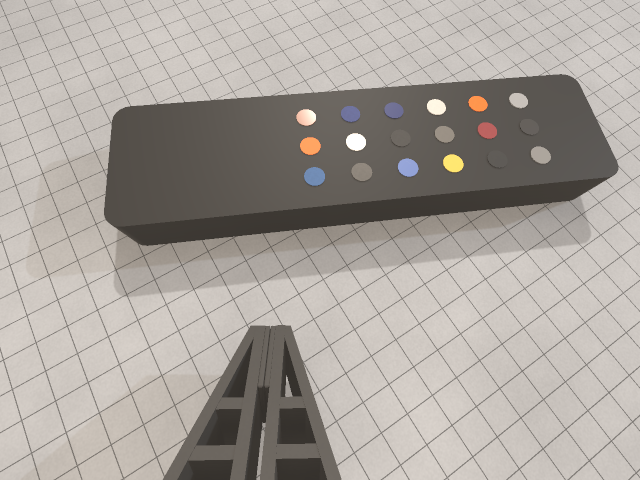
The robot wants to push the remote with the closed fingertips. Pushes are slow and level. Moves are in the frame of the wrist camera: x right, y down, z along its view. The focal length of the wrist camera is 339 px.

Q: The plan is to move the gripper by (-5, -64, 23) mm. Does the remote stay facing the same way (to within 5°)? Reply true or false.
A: false

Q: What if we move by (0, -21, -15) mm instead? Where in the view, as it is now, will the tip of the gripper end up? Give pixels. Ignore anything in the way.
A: (263, 277)

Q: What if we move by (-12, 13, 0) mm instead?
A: (232, 388)
